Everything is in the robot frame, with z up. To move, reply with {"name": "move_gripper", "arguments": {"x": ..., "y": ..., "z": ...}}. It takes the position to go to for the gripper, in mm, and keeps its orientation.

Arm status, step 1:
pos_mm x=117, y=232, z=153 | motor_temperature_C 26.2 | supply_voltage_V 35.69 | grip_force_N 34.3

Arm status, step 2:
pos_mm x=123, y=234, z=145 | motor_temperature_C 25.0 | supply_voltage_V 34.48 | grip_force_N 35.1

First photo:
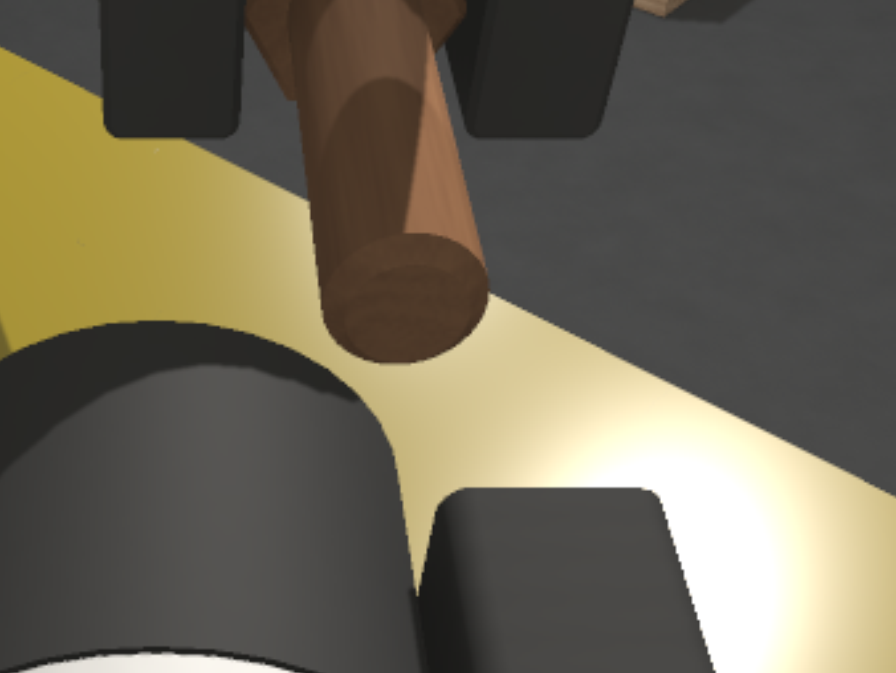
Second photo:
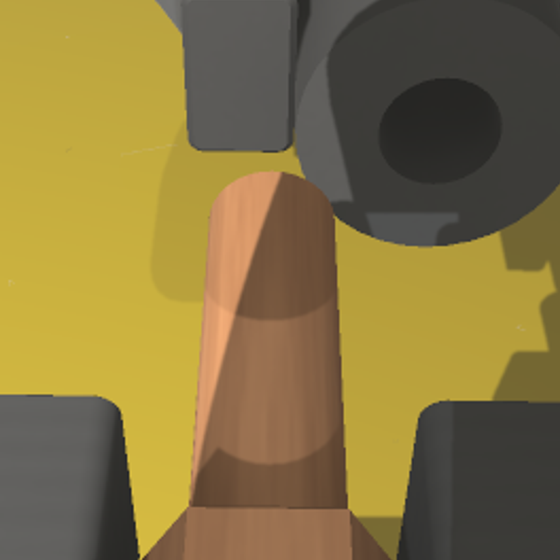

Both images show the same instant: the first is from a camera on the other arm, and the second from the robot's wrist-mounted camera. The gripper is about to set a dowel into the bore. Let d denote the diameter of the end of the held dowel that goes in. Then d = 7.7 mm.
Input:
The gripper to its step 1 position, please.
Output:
{"name": "move_gripper", "arguments": {"x": 117, "y": 232, "z": 153}}
